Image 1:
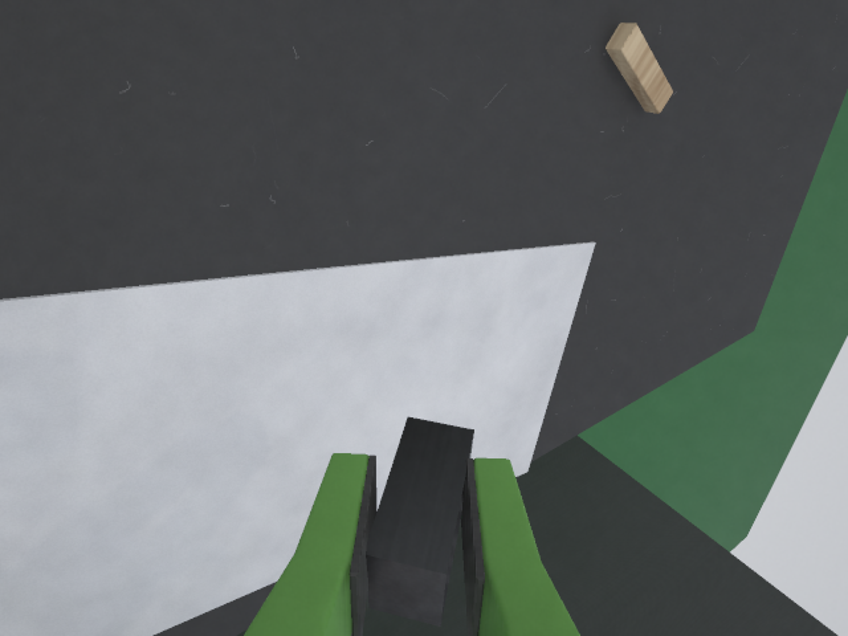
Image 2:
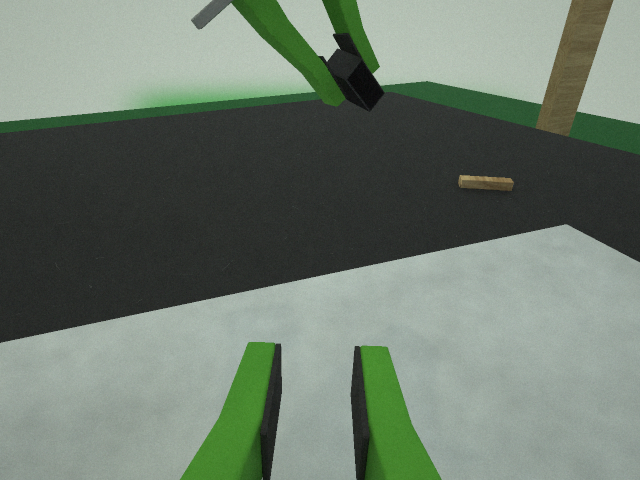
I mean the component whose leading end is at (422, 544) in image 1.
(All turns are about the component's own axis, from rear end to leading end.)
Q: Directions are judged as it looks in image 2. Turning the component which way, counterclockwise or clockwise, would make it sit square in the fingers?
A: Clockwise
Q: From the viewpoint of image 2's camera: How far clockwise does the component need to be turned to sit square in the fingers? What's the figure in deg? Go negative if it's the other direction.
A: 12
